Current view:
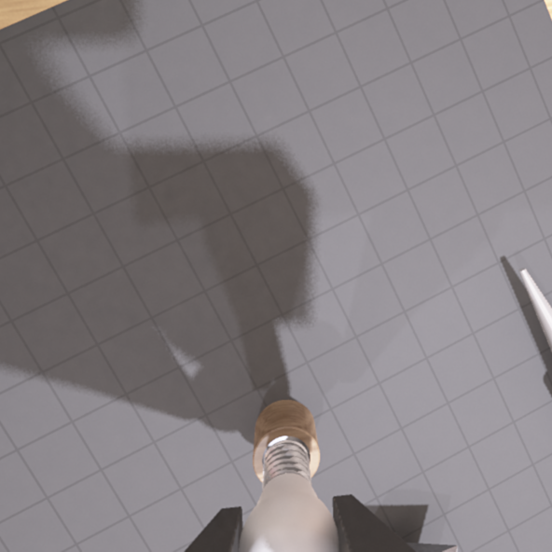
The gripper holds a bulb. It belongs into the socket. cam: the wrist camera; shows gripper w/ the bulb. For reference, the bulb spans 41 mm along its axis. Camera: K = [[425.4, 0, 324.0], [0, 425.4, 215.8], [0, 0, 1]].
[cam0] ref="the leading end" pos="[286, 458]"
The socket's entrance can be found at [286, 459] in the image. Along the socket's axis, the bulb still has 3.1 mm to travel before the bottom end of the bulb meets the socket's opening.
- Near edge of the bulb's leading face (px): [285, 438]
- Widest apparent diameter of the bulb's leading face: 44 px
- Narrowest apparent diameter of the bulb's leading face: 38 px
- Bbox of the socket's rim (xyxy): [262, 436, 310, 482]
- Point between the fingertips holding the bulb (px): [288, 518]
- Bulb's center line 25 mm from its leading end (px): [288, 531]
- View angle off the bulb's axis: 40 deg
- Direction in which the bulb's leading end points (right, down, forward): [-0.11, -0.18, 0.98]
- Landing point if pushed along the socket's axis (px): [285, 451]
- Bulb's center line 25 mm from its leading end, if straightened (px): [288, 522]

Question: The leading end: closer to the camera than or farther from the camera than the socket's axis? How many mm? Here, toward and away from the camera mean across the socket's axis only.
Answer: Closer, 2.5 mm

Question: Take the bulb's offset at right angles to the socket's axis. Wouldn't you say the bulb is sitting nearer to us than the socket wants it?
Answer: Yes

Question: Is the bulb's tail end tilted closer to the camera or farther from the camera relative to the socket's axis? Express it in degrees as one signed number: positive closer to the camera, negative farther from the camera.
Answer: -6

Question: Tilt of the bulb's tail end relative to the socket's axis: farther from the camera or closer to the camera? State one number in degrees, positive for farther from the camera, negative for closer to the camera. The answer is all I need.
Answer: 6
